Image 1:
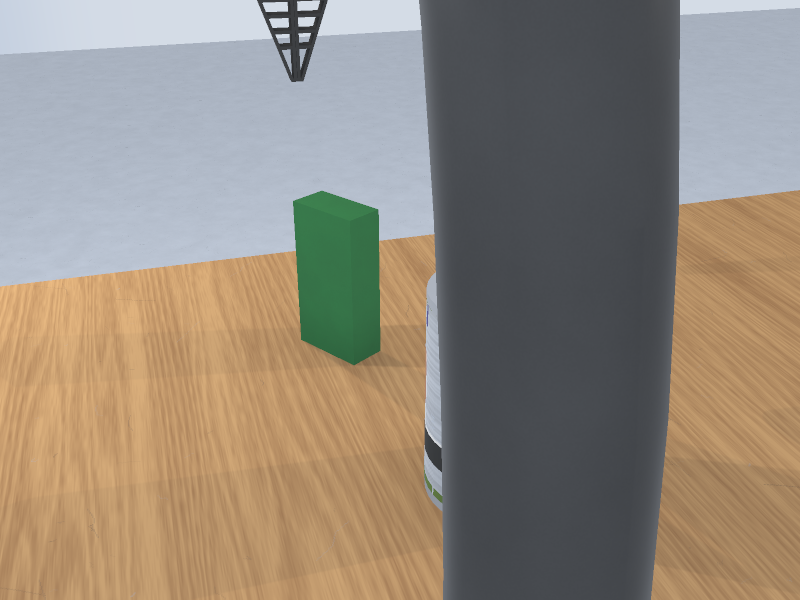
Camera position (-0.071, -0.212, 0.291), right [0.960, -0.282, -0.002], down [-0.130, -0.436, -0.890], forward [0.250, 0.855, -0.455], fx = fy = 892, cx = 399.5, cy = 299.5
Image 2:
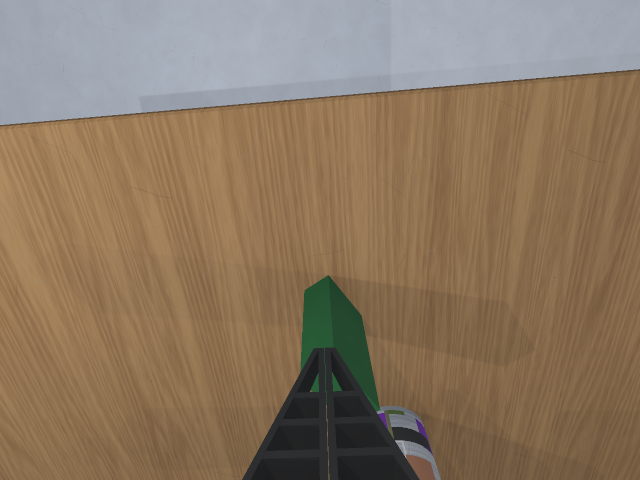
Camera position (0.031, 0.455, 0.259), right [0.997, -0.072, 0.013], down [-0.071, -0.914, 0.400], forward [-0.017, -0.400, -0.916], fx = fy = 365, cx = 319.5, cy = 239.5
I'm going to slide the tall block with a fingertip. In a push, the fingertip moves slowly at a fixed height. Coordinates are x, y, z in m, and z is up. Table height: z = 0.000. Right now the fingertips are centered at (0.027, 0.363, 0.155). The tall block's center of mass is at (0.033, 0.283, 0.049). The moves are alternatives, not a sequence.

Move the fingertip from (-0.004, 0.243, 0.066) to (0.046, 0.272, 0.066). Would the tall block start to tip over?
Yes

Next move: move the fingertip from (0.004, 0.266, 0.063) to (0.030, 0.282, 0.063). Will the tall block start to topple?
Yes.
